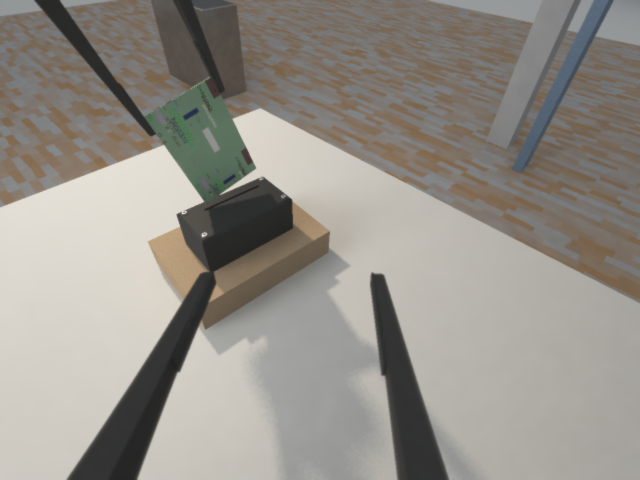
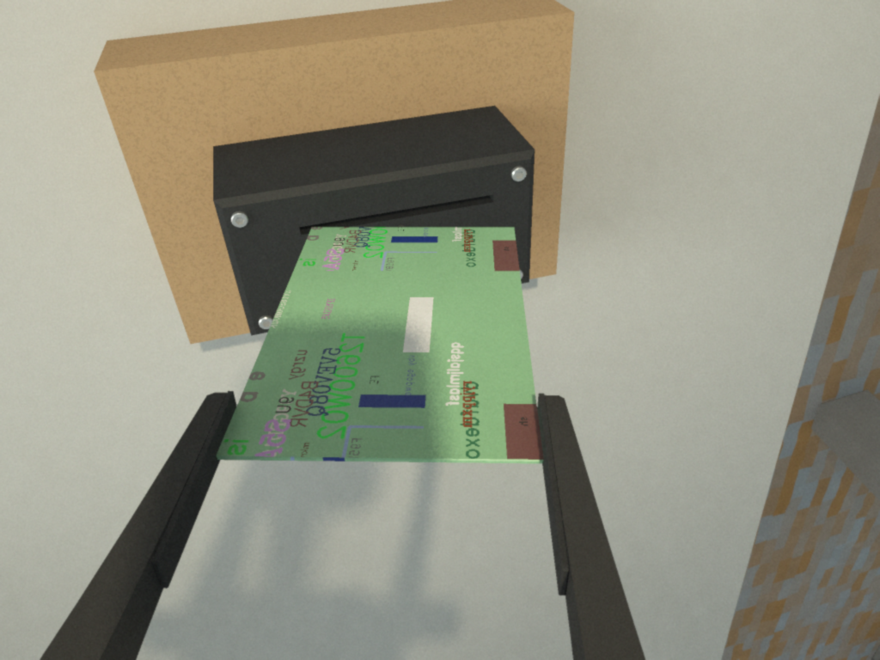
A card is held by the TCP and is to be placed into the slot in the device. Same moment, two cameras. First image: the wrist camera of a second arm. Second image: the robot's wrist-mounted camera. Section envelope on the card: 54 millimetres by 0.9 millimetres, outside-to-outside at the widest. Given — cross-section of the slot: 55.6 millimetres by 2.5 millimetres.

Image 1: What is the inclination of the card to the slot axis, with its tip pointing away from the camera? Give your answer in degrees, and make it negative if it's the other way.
+3

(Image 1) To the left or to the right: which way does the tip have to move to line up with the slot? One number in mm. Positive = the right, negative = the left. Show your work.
Tip at [231, 185], slot at [233, 197]
Gap along the axis ≈ 11.1 mm
Pushed straight in, it lands at [233, 196]
Its miss has a component of 0.8 px to the right
Scale that way ≈ 1.15 px/mm
Offset = 0.8 / 1.15 = 0.7 mm
Answer: -0.7

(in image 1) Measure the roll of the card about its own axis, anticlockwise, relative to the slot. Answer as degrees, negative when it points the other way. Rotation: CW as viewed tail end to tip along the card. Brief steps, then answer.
Across its tip, its midline runs from [207, 203] to [255, 169]
Matched to the slot, that would run from [207, 203] to [254, 168]
So it's rolled about 2° clockwise
Answer: -2

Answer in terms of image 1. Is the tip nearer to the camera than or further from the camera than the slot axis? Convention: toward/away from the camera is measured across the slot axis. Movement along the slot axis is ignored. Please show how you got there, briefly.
Image 1: tip at [231, 185], slot at [233, 197]
Image 2: tip at [412, 228], slot at [399, 214]
Let g be the gap along the axis, d the offset away from image 1's camera, and s the offset to the right in image 1
s ≈ 0.7 mm
In image 1 it looks 9.9 mm out along the axis: 0.8 g + 0.61 d = 9.9
In image 2 it looks 4.8 mm out along the axis: 0.5 g - 0.64 d + 0.58 s = 4.8
Solving: g = 11.0 mm, d = 1.8 mm
Answer: Further

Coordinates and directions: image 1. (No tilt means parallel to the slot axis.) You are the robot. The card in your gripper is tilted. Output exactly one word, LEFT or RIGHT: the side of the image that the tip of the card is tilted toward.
RIGHT

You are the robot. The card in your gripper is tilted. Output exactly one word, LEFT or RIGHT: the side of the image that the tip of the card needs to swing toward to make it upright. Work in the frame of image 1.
LEFT
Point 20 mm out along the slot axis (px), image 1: [229, 178]
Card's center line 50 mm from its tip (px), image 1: [204, 139]
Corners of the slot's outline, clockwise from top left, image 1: [203, 209], [258, 185], [259, 186], [205, 210]
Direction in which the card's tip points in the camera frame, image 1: [0.23, 0.59, 0.77]
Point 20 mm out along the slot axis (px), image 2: [415, 250]
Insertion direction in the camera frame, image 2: [-0.25, -0.59, 0.76]
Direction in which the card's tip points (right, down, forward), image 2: [0.03, -0.56, 0.82]
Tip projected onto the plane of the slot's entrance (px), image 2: [403, 209]
